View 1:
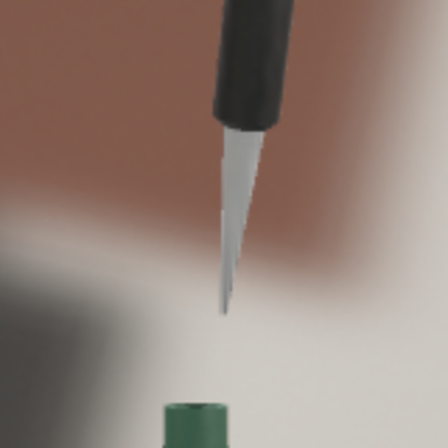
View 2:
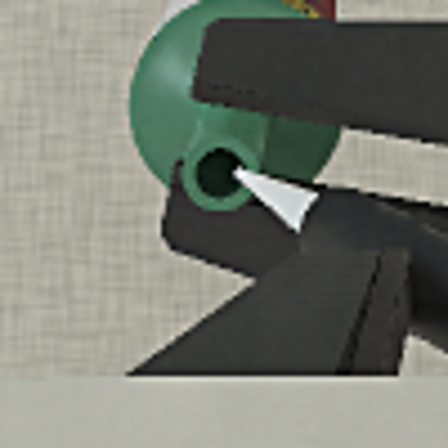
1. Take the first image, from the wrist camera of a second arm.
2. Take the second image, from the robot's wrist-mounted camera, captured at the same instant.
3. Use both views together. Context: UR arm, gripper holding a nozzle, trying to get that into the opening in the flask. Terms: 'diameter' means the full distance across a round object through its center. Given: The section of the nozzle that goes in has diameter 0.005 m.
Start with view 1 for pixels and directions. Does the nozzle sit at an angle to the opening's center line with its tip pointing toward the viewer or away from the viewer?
Away

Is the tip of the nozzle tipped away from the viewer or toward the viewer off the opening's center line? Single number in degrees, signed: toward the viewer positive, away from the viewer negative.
-23.0
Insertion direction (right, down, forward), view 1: [0.00, 1.00, -0.07]
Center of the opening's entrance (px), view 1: [196, 405]
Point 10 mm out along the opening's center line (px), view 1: [196, 327]
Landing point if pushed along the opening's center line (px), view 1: [223, 407]
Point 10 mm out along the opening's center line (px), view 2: [214, 197]

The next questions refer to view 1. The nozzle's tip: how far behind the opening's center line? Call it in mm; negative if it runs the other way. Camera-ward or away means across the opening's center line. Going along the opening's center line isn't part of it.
-2.1

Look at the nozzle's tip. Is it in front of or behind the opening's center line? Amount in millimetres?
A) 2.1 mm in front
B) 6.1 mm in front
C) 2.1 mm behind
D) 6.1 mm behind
A
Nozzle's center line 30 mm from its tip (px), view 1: [249, 85]
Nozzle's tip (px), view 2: [239, 173]
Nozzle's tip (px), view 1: [223, 313]
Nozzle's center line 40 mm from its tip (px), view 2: [404, 268]
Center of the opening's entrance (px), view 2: [220, 173]
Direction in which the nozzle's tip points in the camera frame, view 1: [-0.10, 0.94, 0.32]
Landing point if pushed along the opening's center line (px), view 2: [245, 146]

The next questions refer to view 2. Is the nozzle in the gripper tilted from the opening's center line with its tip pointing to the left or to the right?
Left

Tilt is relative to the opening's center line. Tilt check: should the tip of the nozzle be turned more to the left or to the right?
right
